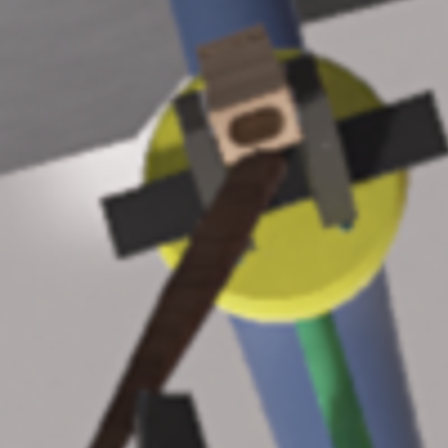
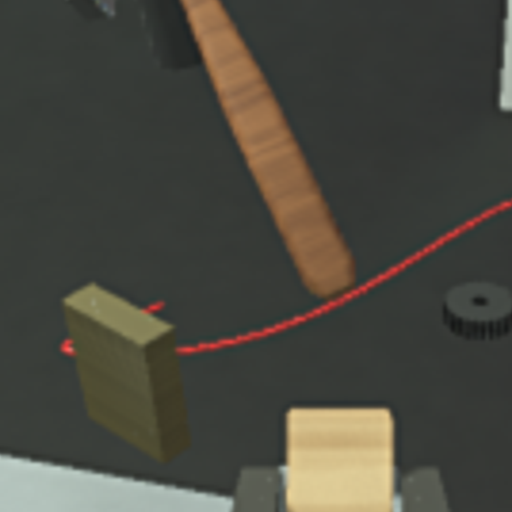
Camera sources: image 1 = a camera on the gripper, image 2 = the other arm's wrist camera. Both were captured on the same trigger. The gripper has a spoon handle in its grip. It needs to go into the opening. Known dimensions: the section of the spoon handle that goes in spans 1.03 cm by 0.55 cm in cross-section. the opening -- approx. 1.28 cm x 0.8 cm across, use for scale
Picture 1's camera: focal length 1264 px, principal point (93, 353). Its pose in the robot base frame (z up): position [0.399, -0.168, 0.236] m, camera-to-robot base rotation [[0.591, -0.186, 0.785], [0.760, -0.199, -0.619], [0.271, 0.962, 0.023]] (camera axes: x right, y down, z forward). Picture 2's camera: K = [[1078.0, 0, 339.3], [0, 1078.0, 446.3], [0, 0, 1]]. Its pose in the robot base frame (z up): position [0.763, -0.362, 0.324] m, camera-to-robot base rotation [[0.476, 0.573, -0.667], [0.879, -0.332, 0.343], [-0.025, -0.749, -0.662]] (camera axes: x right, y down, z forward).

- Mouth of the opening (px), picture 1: (256, 126)
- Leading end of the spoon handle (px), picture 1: (265, 155)
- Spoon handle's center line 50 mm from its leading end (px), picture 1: (183, 306)
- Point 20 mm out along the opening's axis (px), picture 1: (267, 163)
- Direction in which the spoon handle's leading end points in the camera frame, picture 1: [0.36, -0.60, 0.71]
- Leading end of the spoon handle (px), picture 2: (339, 293)
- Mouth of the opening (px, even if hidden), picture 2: (339, 423)
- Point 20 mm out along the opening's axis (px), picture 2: (339, 318)
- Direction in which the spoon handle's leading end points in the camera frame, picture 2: [0.39, 0.87, -0.30]
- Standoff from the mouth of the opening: 27.7 mm
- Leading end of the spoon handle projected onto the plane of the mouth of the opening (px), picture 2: (339, 434)
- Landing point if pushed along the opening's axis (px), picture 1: (250, 104)

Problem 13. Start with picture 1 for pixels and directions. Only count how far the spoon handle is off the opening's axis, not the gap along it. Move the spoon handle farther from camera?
Yes

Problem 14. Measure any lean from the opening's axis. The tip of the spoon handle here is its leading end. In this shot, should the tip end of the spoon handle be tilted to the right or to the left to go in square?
It should be tilted to the left.

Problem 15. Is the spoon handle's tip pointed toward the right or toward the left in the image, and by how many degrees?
Toward the right, 23°

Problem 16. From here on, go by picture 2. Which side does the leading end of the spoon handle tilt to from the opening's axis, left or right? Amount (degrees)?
Right, 23°

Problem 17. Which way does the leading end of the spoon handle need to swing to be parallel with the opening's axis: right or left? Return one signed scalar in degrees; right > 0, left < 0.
-23

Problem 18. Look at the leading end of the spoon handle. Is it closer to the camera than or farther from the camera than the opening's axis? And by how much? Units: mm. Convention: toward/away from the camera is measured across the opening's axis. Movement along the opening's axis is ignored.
Farther, 5.1 mm
